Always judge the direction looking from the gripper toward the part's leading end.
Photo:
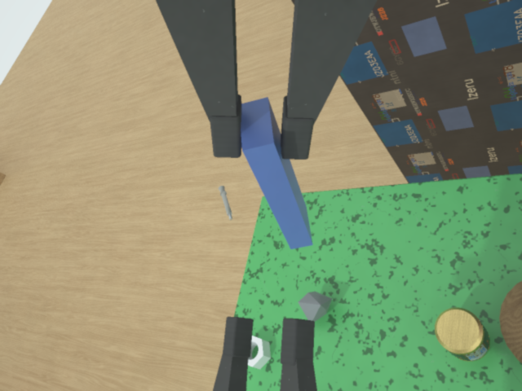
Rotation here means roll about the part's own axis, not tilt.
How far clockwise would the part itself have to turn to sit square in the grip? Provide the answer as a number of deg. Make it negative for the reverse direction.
6
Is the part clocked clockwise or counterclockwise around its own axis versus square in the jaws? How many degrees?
Counterclockwise, 6 degrees
